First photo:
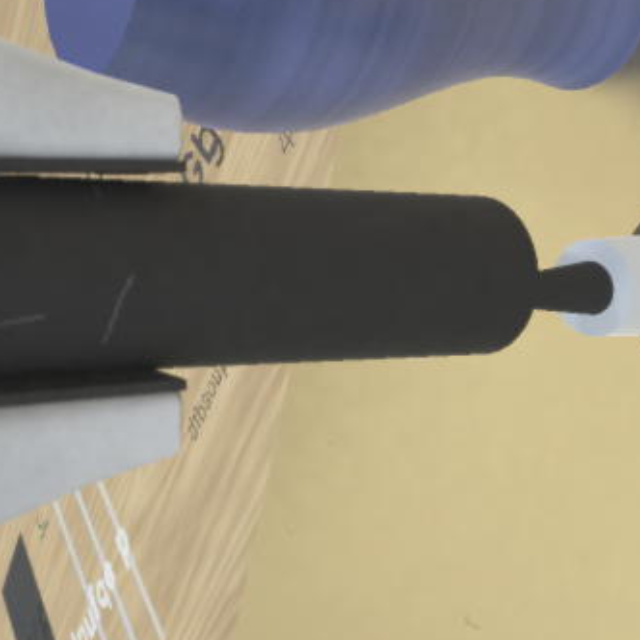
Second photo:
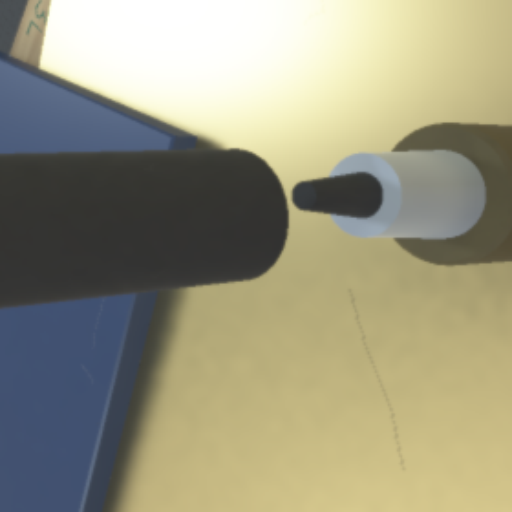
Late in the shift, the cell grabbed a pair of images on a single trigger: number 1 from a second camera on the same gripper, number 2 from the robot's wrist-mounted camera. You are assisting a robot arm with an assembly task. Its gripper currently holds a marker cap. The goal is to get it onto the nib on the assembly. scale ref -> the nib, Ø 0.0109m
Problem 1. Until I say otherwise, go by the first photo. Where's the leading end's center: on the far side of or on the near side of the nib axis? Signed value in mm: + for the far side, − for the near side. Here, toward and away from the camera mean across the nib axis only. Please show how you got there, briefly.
The first photo: leading end at (478, 274), nib at (519, 291)
The second photo: leading end at (237, 214), nib at (303, 195)
Let g be the gap along the axis, d the offset away from the first photo's camera, and s the offset downward in the first photo
s ≈ -1.7 mm
In the first photo it looks 3.4 mm out along the axis: 0.7 g + 0.71 d + 0.01 s = 3.4
In the second photo it looks 6.7 mm out along the axis: 0.64 g - 0.76 d + 0.06 s = 6.7
Solving: g = 7.5 mm, d = -2.6 mm
Answer: -2.6
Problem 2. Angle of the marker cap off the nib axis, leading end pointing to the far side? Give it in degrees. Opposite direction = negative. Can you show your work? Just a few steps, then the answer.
If it were straight, the marker cap would be seen about 46° from end-on
It's seen about 46° from end-on
Its tail end leans 46 - 46 = 0°
Answer: 0
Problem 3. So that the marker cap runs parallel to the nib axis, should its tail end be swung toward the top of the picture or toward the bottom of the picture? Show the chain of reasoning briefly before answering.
Leading end at (478, 274)
30 mm back along its center line: (190, 274)
If it were straight, that would be at (188, 286)
The difference has a component of 11.7 px toward the top of the picture
At about 12.77 px/mm, that's 11.7 / 12.77 = 0.9 mm
Its tail end leans asin(0.9 / 30) = 2° that way, so its leading end points toward the bottom of the picture
Answer: down
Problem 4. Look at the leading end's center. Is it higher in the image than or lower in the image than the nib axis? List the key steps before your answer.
Leading end at (478, 274), nib at (519, 291)
Gap along the axis ≈ 7.5 mm
Pushed straight on, it lands at (539, 272)
Its miss has a component of 18.3 px toward the top of the picture
Scale that way ≈ 10.53 px/mm
Offset = 18.3 / 10.53 = 1.7 mm
Answer: higher
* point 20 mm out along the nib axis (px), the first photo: (351, 300)
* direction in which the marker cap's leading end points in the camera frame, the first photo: [0.89, 0.03, 0.45]
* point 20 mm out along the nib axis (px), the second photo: (162, 197)
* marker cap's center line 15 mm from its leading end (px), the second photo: (126, 221)
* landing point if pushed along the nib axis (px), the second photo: (285, 213)
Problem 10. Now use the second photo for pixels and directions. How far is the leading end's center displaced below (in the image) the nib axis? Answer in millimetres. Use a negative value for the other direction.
+1.9
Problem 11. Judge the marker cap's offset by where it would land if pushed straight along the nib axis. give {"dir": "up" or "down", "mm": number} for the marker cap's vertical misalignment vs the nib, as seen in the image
{"dir": "down", "mm": 1.9}
